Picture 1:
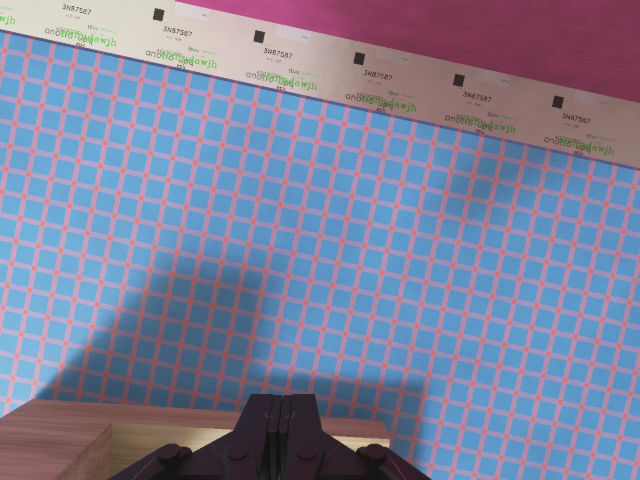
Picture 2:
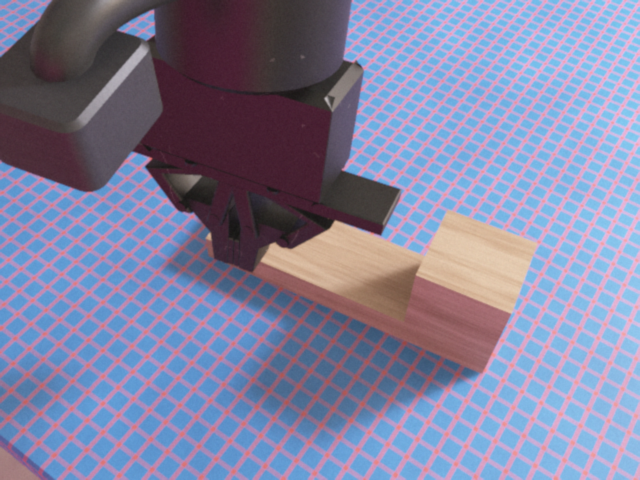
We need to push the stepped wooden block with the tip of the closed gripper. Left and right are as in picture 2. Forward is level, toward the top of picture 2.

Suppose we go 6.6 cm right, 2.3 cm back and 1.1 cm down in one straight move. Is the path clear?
Yes.
